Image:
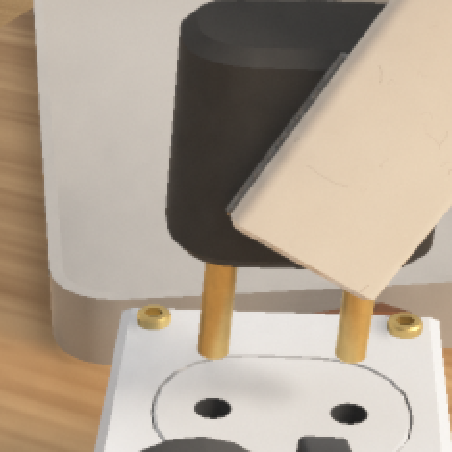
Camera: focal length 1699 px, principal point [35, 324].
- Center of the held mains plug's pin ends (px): [281, 355]
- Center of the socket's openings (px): [280, 411]
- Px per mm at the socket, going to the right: 7.2
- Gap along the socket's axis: 9.4 mm
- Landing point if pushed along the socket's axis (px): [279, 411]
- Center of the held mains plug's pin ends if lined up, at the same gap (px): [282, 355]

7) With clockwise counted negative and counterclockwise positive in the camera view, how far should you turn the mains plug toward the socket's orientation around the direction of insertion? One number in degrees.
-9°

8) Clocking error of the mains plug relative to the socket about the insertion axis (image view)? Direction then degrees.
CCW 9 deg

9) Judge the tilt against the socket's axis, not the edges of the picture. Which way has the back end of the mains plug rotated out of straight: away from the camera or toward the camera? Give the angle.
Away from the camera, 2°

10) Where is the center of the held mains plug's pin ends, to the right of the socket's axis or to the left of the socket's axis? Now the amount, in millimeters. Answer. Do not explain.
0.1 mm left

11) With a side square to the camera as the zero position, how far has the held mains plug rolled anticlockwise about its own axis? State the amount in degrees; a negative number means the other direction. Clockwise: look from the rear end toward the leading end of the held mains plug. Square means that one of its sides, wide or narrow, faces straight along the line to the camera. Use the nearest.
11

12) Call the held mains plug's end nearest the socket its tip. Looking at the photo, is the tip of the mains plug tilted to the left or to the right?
To the left.

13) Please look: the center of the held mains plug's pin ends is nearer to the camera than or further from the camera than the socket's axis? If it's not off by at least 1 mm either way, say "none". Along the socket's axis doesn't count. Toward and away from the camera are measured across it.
none
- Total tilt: 5 degrees
